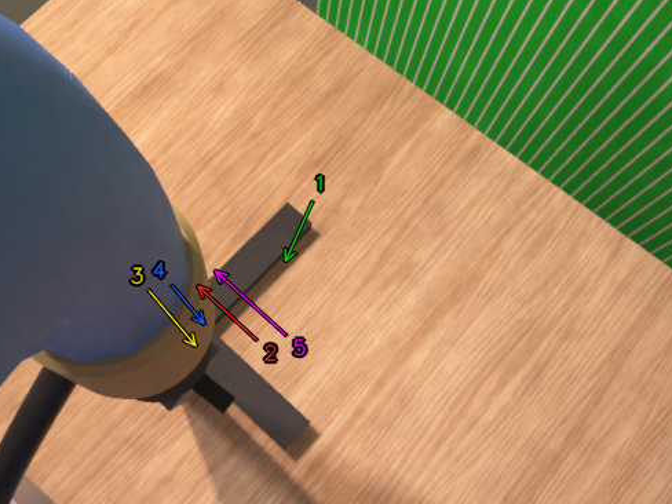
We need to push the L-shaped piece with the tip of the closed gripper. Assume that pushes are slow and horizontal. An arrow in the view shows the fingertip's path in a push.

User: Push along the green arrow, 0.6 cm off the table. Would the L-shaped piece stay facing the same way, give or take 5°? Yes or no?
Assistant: Yes
